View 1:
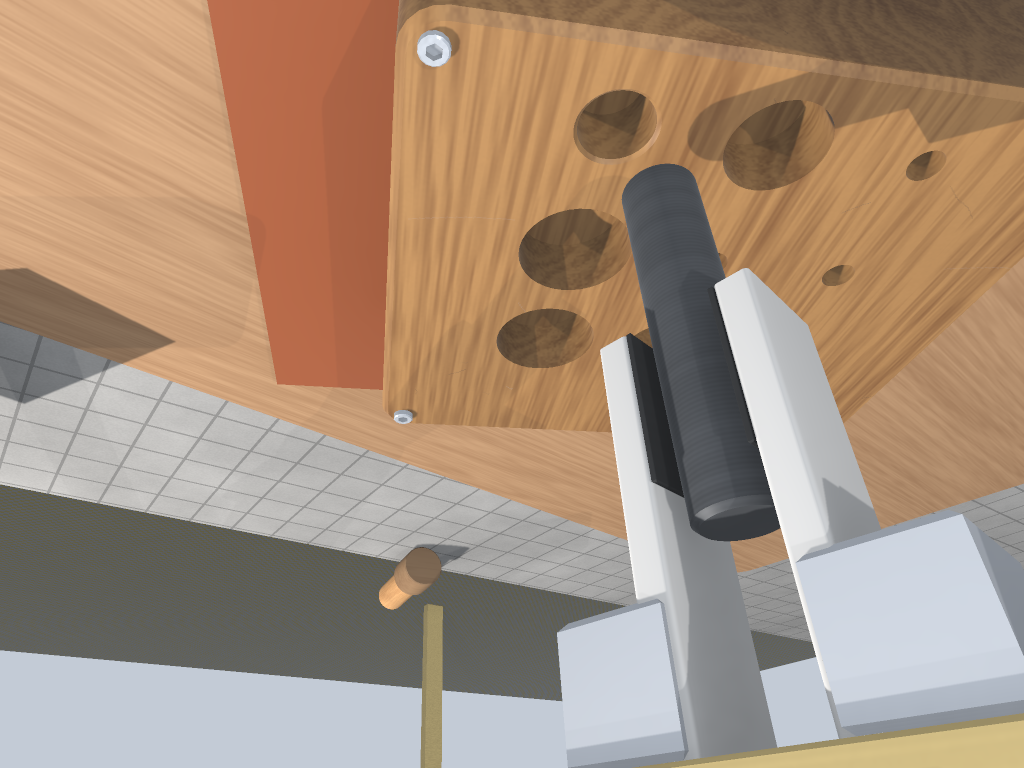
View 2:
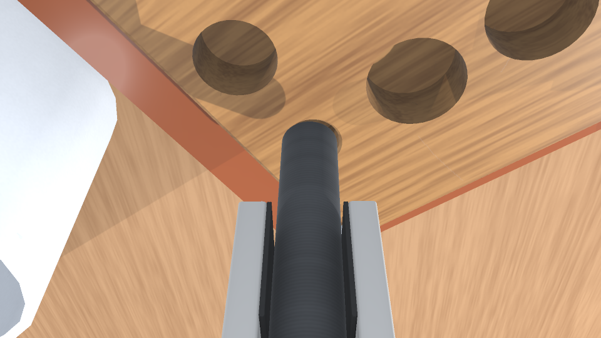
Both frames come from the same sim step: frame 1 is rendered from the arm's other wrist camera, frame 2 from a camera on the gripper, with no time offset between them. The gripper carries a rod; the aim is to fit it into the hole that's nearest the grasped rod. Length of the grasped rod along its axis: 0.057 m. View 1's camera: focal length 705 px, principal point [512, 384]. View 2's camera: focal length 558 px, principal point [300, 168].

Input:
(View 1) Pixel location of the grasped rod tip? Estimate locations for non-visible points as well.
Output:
[658, 190]

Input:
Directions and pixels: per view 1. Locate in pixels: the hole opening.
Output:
[617, 128]

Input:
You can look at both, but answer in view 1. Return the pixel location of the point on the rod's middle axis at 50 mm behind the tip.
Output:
[729, 469]

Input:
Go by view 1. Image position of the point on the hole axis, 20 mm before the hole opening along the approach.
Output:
[635, 214]

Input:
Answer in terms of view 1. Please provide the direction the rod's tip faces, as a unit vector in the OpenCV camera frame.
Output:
[-0.06, -0.82, 0.57]

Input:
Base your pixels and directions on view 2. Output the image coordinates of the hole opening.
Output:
[312, 143]

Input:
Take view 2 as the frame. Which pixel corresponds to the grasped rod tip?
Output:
[309, 141]

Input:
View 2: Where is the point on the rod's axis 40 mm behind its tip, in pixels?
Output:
[307, 293]

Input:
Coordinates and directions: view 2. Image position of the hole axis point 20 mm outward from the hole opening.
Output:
[313, 201]

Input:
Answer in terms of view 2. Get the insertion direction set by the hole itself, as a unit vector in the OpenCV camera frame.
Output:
[0.01, -0.66, 0.75]

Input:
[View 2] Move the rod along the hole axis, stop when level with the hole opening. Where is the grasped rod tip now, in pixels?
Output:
[309, 116]

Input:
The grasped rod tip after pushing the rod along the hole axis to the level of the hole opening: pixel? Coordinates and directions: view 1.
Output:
[649, 153]

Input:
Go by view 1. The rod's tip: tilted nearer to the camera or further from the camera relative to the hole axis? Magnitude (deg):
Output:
0 deg

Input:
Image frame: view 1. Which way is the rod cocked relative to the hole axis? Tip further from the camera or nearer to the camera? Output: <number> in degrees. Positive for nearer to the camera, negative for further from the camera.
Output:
0

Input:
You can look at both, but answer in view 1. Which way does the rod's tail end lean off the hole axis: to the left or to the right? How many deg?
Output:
Right, 1 deg

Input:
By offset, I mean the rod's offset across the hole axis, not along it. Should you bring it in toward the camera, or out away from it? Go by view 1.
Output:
In toward the camera

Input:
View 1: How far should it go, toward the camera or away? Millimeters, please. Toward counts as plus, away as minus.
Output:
+6.7 mm
